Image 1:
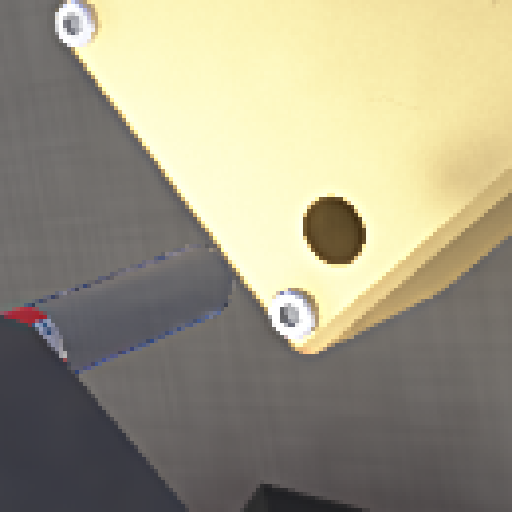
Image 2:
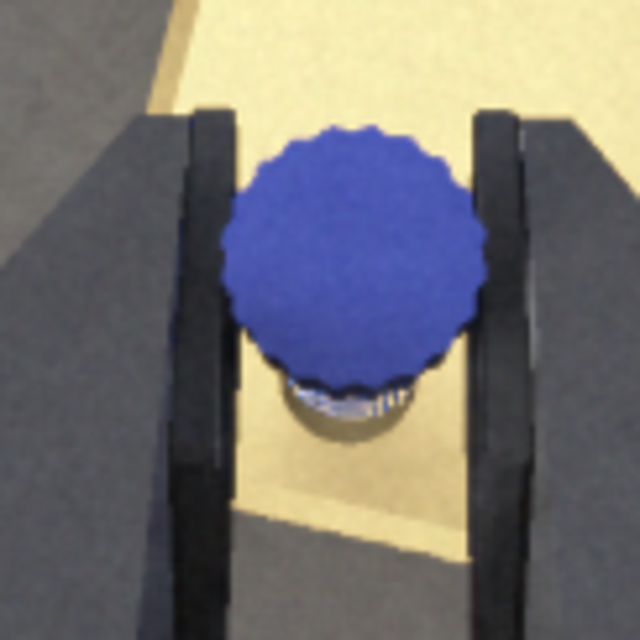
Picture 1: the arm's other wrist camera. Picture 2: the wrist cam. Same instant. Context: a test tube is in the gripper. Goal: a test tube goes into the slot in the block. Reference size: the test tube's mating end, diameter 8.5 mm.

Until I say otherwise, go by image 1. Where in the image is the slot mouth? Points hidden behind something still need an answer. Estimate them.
(334, 231)
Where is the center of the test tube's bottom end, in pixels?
(206, 279)
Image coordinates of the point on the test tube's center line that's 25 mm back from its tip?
(65, 334)
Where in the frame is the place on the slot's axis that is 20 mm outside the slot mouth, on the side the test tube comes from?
(244, 266)
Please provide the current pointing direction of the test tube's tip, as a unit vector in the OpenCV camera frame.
[0.70, -0.20, 0.69]
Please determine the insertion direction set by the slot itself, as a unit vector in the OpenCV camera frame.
[0.70, -0.20, 0.69]
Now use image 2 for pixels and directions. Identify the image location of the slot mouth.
(348, 374)
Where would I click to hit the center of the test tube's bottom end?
(352, 346)
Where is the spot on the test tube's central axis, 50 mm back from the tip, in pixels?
(353, 277)
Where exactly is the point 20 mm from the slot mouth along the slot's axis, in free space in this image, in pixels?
(348, 356)
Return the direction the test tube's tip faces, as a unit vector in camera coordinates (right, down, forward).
[-0.02, 0.19, 0.98]
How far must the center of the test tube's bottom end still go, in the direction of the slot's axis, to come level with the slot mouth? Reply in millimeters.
28 mm
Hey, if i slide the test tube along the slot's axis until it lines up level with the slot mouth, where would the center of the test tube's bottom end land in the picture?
(352, 371)
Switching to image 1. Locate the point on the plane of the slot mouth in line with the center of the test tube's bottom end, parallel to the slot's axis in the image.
(334, 228)
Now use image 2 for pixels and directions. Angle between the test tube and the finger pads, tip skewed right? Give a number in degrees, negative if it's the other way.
0
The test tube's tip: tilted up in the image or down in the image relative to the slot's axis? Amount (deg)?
0°
